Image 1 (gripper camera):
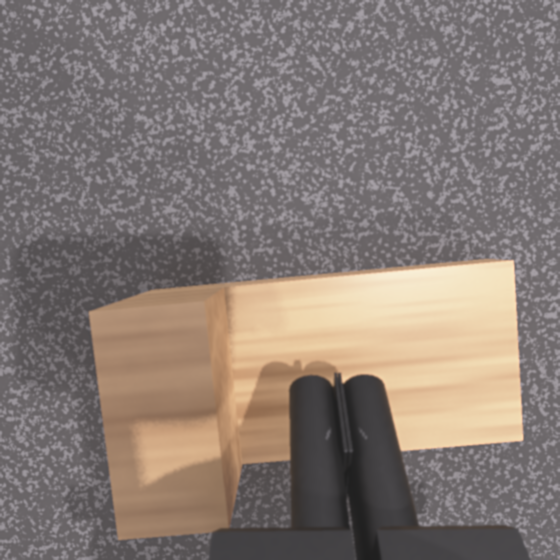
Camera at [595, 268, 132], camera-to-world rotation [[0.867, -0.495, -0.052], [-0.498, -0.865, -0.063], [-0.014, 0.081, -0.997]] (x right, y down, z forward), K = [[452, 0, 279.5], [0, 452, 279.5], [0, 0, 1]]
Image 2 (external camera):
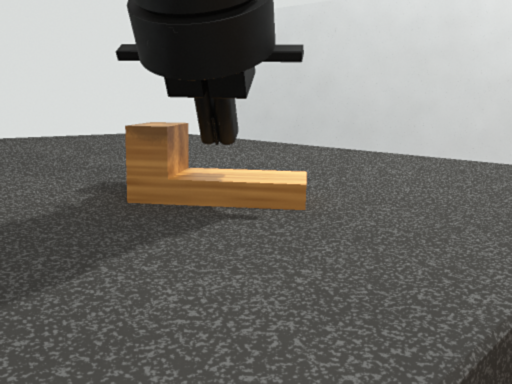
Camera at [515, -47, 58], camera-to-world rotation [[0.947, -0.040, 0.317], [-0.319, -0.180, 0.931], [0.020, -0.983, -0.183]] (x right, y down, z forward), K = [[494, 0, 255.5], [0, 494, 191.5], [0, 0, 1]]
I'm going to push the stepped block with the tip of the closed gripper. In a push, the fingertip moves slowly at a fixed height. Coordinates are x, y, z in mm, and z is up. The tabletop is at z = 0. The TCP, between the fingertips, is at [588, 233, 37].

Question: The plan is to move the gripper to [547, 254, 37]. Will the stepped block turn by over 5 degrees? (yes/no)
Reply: no

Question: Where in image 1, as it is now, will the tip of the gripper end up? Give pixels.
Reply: [126, 410]

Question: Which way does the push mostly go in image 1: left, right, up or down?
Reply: left

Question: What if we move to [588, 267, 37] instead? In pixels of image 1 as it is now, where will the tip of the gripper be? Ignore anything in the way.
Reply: [259, 269]

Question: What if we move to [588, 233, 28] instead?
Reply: [331, 389]
